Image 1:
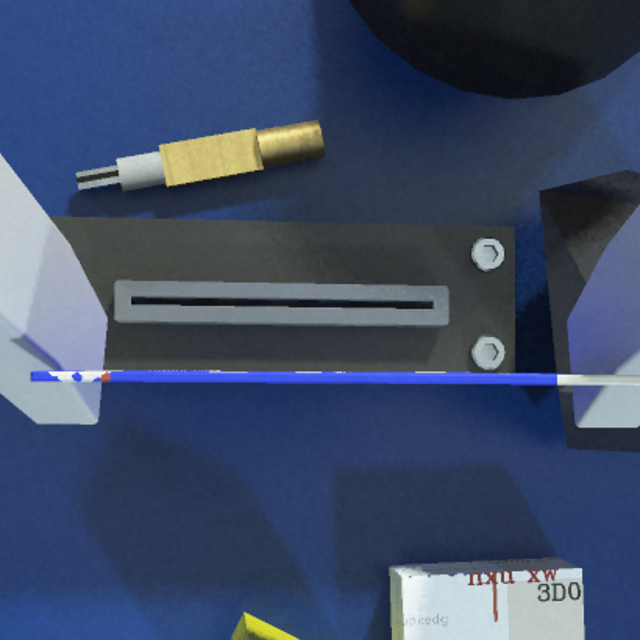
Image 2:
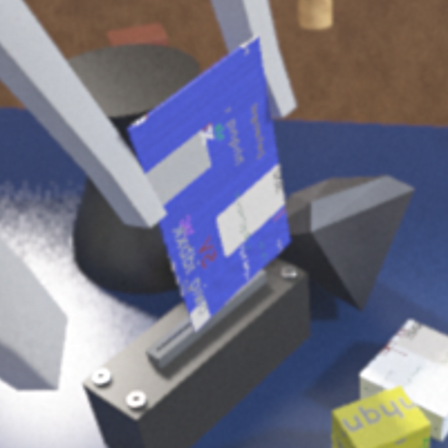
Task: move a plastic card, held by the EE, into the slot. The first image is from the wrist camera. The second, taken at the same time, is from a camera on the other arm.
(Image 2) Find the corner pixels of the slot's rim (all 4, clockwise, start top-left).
[157, 347], [251, 272], [254, 273], [160, 349]
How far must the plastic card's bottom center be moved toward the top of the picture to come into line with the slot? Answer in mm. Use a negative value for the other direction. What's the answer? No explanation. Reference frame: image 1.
+13.2
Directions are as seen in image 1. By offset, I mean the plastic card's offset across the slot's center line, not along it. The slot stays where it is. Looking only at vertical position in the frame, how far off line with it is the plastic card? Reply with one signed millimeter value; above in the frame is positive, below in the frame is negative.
-13.2 mm
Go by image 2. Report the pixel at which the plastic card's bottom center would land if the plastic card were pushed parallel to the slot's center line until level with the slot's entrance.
[247, 311]
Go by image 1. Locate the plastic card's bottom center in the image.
[336, 374]
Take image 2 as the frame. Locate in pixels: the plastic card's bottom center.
[244, 284]
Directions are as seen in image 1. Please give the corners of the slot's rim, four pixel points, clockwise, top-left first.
[136, 296], [428, 301], [428, 309], [136, 304]
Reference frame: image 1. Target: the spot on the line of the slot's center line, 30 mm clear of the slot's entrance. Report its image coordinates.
[298, 285]
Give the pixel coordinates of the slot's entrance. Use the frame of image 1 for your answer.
[284, 302]
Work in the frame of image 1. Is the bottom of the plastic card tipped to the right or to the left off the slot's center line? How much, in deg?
7° right
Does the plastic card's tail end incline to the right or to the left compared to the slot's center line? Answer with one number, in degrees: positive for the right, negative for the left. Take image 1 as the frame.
-7
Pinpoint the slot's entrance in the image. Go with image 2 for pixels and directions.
[208, 309]
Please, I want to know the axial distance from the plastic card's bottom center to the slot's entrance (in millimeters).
13.4
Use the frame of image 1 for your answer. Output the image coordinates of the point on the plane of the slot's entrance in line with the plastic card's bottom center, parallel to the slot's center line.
[327, 376]
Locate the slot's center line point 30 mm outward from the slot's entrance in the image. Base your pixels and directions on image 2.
[197, 247]
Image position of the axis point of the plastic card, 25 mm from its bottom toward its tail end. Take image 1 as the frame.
[336, 375]
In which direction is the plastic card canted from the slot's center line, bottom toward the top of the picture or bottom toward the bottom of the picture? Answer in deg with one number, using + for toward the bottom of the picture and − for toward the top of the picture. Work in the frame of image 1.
-2
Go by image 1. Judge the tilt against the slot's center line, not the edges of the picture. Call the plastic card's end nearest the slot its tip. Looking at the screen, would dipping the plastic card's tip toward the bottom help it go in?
Yes
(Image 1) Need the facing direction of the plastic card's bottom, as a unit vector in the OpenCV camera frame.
[0.01, 0.03, 1.00]
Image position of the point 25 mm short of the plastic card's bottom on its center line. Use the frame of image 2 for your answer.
[232, 235]
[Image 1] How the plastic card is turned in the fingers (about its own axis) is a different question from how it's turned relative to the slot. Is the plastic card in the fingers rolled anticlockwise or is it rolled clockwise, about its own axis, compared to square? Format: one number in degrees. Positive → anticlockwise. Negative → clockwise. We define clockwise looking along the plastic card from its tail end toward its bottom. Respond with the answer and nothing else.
0
